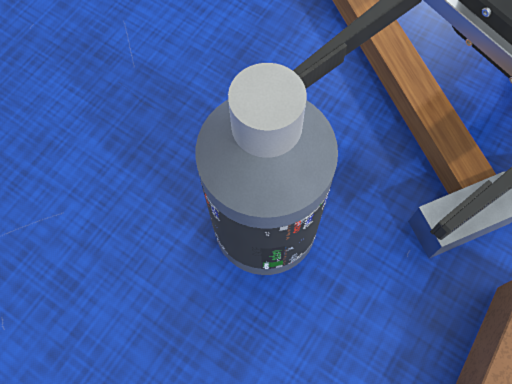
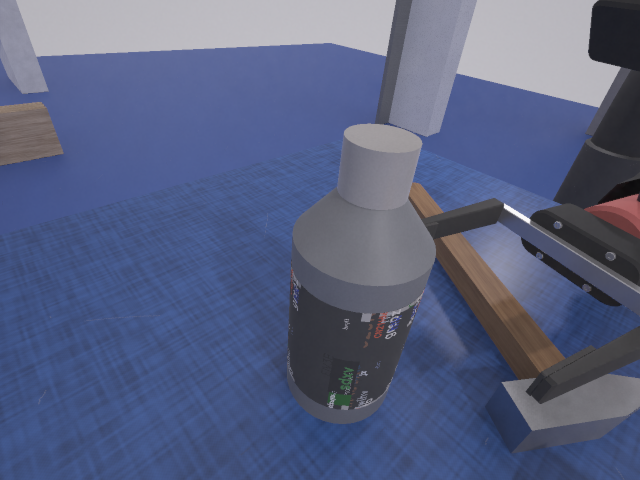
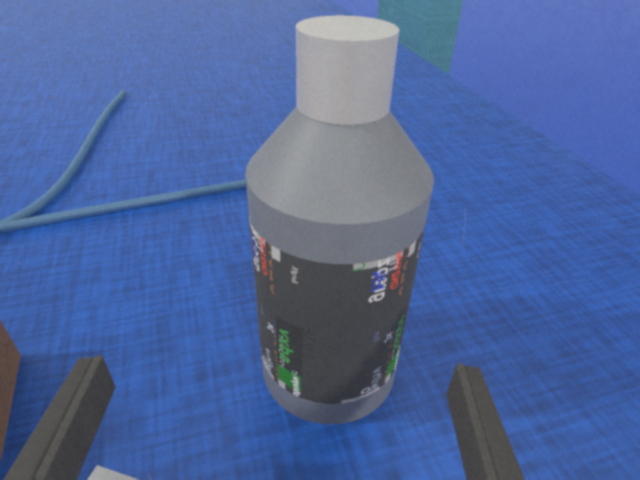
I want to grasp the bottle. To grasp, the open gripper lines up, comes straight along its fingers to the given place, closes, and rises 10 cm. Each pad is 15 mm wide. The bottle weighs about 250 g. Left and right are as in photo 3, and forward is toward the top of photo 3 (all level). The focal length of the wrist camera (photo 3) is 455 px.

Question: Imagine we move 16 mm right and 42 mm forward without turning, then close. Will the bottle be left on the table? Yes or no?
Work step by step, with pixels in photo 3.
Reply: Open fingertips: (195, 276) and (468, 282)
Their height above the table: 60 mm
Way in: clear.
The fingers overlap it by 23 mm from their tips.
Width at the pads: 58 mm
Once gripped, the pads press on it about 15° from head-on.
Weight: about 250 g
Center of mass: (334, 266)
The pads can hold that.
Answer: No

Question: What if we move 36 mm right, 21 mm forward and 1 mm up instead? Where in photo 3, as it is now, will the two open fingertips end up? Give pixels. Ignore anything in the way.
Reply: (238, 319) and (541, 326)

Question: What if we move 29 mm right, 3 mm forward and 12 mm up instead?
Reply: (202, 339) and (553, 347)

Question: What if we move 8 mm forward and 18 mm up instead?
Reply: (103, 311) and (456, 319)

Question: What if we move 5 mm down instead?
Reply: (114, 380) and (447, 388)

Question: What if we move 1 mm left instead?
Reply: (107, 370) and (447, 378)

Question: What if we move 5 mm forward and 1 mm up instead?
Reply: (114, 355) and (447, 363)
